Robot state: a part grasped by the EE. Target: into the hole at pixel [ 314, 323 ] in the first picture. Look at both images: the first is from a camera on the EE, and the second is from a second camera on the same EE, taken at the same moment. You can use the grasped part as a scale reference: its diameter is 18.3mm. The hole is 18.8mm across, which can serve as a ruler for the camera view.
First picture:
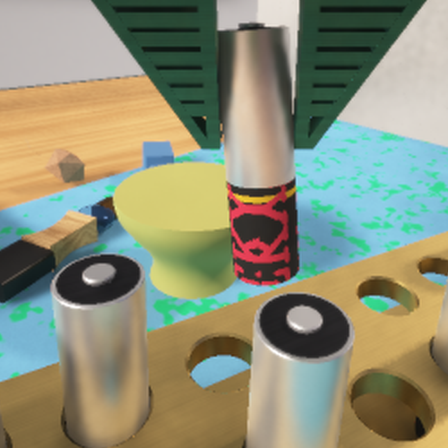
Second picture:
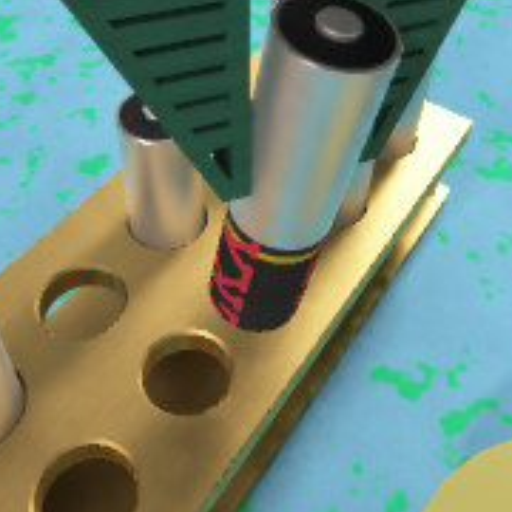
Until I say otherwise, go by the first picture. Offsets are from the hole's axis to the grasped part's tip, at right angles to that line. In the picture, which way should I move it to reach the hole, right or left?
right
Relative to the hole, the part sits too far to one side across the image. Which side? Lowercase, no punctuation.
left
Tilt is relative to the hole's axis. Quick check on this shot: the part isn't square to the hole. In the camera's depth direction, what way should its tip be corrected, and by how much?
Away from the camera, 3.3°
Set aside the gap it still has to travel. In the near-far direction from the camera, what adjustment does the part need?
Move it farther from the camera.
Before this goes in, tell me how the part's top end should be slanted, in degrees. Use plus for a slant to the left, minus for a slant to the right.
-7.1°
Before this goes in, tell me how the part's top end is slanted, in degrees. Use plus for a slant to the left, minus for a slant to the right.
+7.1°
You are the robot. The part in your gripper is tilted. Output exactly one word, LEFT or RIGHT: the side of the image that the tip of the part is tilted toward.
RIGHT
